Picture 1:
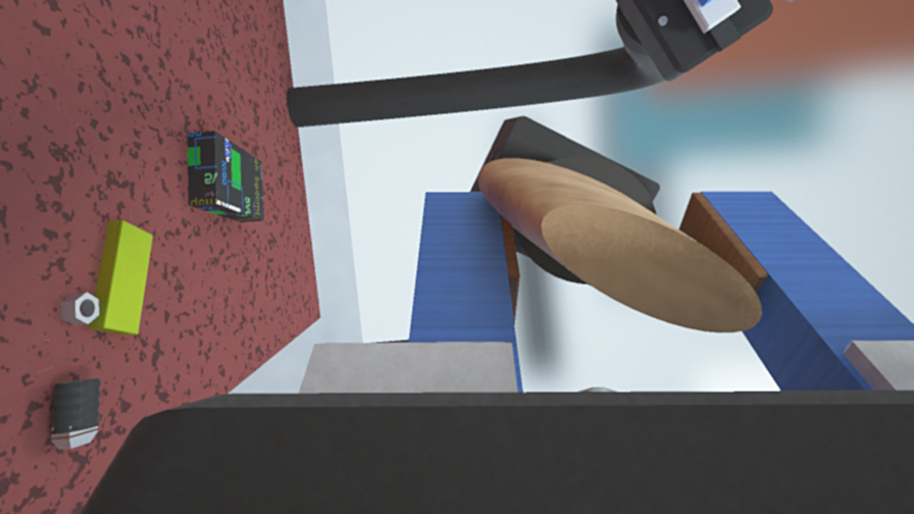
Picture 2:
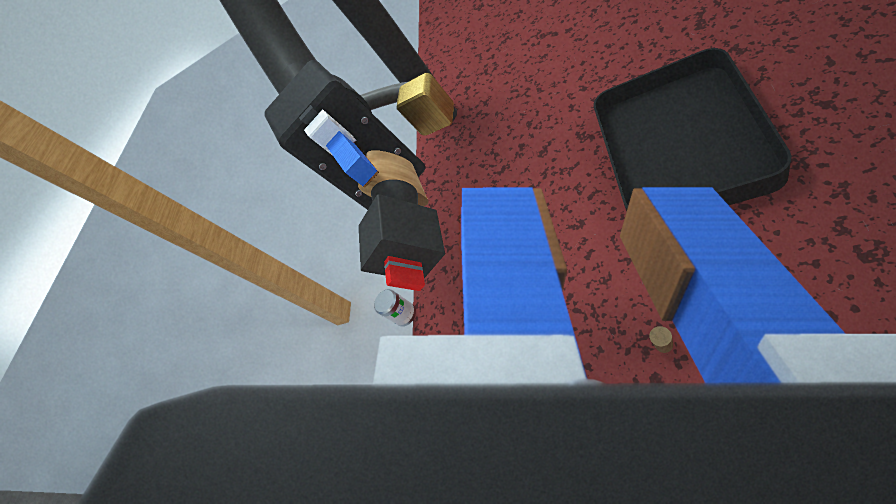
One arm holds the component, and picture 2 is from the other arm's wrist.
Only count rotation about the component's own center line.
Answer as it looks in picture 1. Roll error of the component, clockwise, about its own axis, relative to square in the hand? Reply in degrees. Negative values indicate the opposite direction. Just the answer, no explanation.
25.6
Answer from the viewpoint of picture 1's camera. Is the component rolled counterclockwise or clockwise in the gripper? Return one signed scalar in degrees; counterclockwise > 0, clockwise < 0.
-25.6
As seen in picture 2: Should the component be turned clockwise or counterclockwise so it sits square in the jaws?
clockwise
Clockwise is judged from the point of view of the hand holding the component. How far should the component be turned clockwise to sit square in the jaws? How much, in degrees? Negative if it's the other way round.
-25.6
